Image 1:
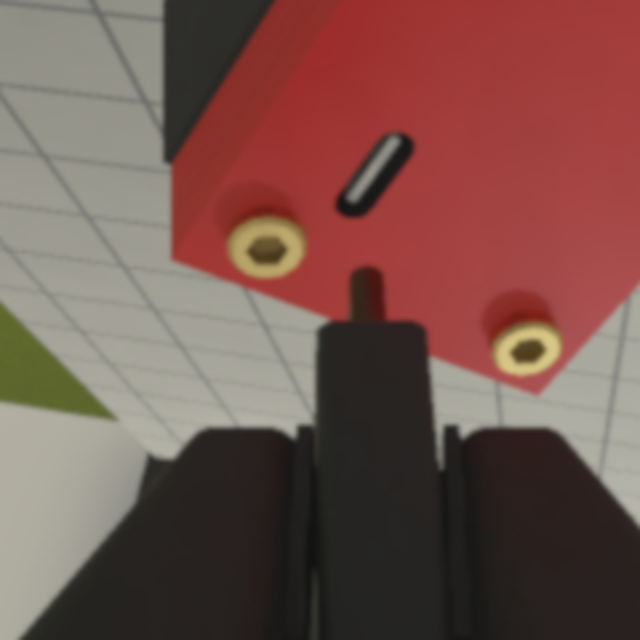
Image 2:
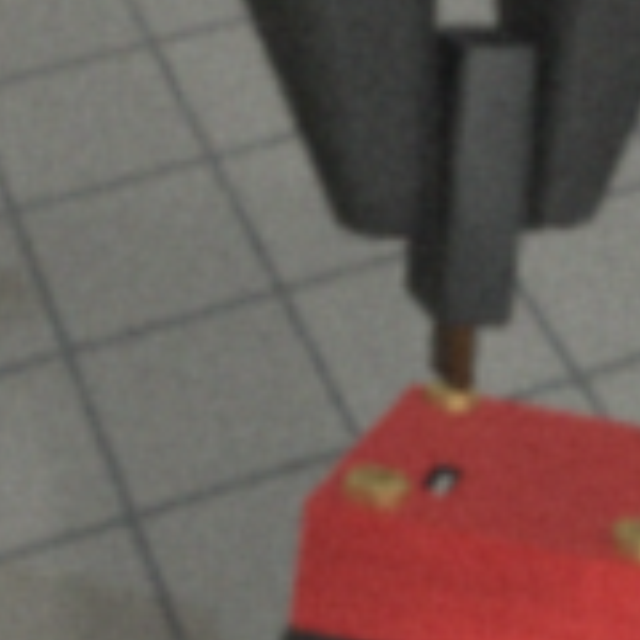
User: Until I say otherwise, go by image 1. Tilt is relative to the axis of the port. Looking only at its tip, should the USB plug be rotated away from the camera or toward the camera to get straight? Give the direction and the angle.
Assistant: Away from the camera, 2°
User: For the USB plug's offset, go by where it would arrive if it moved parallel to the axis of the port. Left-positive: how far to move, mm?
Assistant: -2.3 mm
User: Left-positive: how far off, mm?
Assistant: 2.3 mm
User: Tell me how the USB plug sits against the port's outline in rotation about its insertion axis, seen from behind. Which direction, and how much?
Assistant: Counterclockwise, 30 degrees
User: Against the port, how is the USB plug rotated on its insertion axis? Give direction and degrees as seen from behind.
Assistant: Anticlockwise 30°
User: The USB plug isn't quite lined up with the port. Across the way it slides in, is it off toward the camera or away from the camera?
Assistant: away
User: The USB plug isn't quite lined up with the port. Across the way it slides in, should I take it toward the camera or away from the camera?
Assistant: toward
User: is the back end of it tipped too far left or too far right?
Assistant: left
